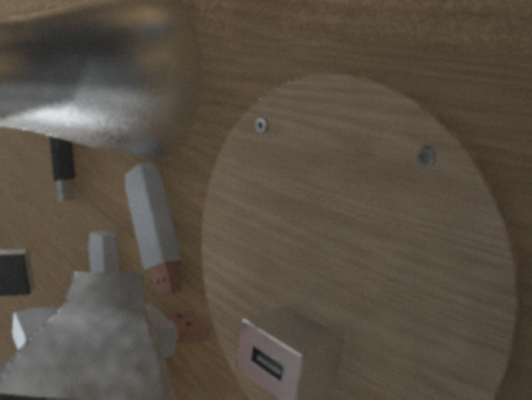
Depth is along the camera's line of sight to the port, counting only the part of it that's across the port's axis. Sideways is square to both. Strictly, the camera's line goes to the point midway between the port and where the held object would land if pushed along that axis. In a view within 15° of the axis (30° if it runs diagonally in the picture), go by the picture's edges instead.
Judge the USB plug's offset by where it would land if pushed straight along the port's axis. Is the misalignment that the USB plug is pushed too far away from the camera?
Yes

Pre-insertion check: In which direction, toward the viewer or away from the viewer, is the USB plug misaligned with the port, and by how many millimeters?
Away from the viewer, 17.3 mm

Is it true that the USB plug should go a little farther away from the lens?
No

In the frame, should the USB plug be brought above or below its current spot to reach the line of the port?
Below

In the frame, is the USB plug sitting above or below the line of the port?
Above

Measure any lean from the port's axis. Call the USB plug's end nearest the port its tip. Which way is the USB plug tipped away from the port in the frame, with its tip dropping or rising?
dropping

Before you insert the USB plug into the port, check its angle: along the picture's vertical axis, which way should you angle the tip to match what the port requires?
Up

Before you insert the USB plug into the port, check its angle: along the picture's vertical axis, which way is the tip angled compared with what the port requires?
Down
